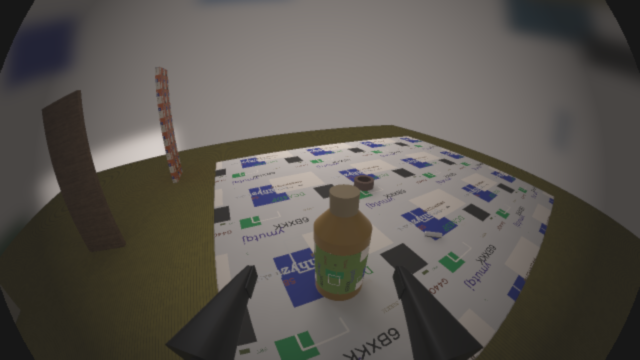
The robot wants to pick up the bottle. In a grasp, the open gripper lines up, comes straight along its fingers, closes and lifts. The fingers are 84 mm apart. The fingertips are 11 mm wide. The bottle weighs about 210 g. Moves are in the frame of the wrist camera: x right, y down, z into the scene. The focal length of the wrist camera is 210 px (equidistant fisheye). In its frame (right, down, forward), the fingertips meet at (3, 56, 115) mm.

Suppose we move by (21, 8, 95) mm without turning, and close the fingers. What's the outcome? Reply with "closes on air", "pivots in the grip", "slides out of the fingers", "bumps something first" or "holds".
holds

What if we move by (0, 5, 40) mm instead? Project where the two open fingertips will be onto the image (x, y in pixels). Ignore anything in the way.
(271, 256) and (376, 256)

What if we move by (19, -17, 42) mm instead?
(294, 229) and (400, 228)
